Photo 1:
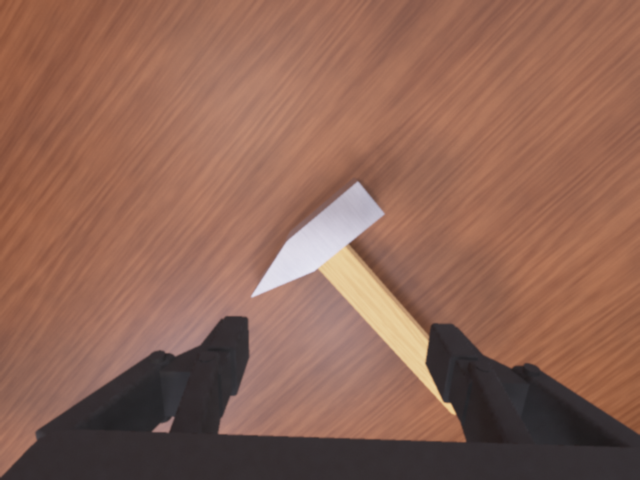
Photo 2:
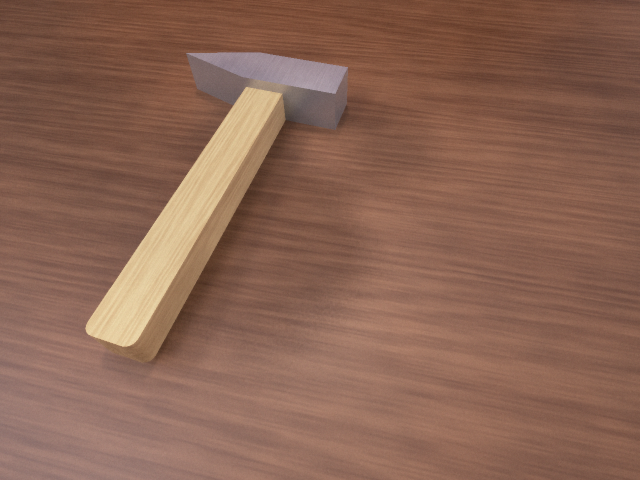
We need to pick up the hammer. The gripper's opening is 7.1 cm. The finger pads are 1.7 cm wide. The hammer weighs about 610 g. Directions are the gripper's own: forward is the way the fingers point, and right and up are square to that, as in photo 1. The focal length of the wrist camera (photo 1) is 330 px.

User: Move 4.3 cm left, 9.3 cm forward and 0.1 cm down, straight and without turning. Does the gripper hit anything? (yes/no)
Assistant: no

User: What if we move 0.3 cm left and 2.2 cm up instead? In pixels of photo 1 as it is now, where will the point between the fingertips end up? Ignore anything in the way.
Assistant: [333, 290]

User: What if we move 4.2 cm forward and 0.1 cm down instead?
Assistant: [334, 295]

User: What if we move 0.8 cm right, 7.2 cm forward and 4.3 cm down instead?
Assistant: [342, 336]

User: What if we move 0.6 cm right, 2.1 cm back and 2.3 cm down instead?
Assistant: [354, 431]
